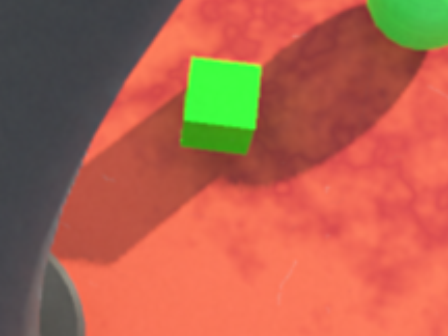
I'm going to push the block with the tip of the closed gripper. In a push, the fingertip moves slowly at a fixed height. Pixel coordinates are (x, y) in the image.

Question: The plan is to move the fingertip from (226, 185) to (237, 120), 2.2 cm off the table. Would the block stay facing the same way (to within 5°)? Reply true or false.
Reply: false

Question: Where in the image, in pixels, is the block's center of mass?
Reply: (219, 106)

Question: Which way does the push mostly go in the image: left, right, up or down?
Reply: up
